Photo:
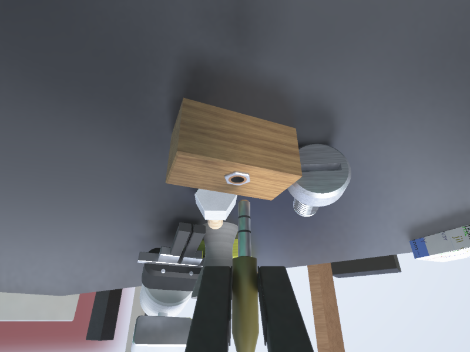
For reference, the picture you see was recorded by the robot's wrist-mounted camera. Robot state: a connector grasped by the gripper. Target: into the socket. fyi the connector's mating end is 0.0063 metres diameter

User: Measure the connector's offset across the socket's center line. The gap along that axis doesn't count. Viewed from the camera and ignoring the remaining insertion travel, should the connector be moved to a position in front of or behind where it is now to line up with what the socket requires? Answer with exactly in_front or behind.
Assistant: in_front
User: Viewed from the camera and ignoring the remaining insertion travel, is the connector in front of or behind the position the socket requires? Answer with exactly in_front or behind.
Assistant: behind
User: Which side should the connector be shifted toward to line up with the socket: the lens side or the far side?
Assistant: the lens side
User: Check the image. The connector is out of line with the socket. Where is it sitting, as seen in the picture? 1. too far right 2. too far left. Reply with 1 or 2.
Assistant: 1
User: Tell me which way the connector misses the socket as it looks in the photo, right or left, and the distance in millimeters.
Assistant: Right, 3 millimeters
